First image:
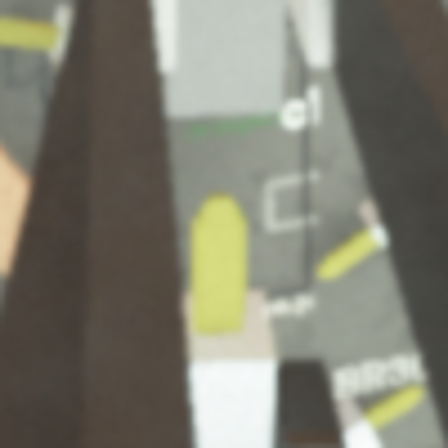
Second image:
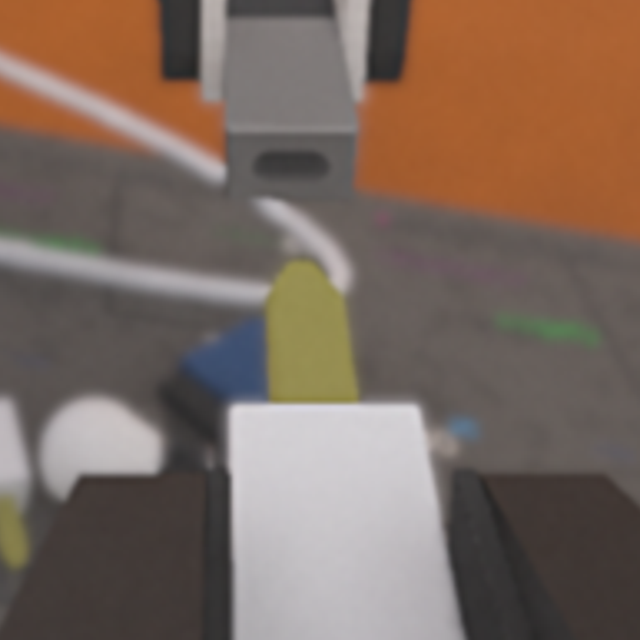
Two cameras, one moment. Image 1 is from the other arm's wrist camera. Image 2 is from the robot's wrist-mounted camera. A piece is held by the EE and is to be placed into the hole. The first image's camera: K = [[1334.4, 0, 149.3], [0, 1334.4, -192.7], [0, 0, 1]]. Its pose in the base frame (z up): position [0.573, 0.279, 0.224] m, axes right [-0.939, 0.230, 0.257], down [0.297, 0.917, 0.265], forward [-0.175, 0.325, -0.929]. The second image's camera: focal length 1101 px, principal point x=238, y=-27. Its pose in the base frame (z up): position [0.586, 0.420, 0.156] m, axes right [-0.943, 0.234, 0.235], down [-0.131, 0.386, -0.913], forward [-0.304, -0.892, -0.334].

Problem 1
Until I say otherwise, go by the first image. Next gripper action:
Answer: It's lined up and straight, so slide it straight in.
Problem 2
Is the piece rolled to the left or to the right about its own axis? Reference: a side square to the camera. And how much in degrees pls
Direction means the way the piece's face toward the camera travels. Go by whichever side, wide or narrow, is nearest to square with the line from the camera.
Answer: Hard to tell from this view: probably between 20.0 degrees left and 11.0 degrees right. I'd look again from closer, or from another side.
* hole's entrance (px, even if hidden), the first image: x=221, y=93
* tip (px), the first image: x=220, y=196
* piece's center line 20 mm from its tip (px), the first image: x=218, y=350
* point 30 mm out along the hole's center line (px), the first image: x=218, y=333
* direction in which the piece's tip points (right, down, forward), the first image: [-0.01, -0.92, -0.39]
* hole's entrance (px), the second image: x=290, y=167
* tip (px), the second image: x=301, y=266
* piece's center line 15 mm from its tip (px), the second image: x=317, y=441
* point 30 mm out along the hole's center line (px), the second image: x=321, y=489
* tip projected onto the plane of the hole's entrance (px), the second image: x=291, y=163
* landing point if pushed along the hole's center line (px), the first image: x=221, y=95
